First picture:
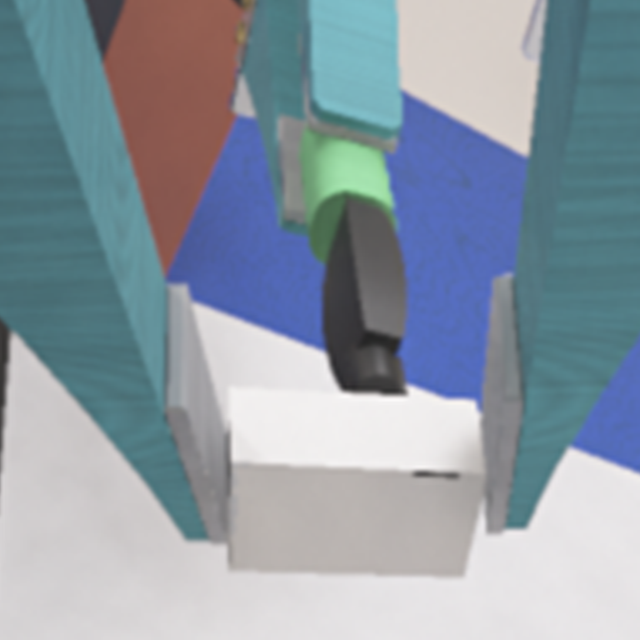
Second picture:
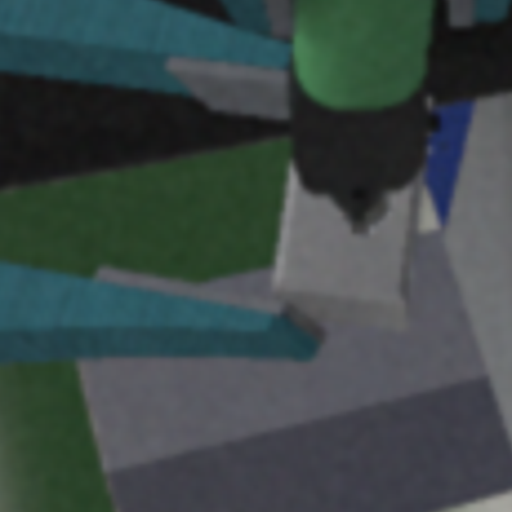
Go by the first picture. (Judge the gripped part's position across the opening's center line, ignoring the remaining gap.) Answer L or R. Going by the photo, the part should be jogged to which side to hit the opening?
L

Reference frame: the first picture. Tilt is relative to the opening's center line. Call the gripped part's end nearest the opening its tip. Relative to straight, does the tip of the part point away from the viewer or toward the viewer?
toward
